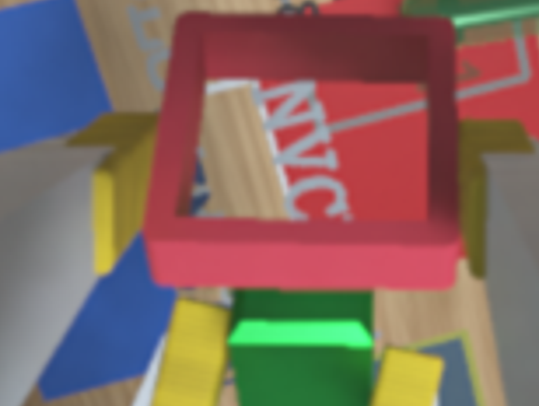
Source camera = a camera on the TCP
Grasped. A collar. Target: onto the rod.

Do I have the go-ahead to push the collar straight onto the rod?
Yes. It's lined up and straight, so push it straight on.
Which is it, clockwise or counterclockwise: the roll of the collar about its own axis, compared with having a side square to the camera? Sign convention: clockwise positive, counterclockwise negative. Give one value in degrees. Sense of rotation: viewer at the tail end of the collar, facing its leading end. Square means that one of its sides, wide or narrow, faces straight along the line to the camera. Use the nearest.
5
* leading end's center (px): (311, 168)
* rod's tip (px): (303, 274)
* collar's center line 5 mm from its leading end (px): (310, 144)
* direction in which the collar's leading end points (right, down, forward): [-0.03, 0.63, 0.77]
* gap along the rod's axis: 22.1 mm
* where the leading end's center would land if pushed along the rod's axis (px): (316, 261)
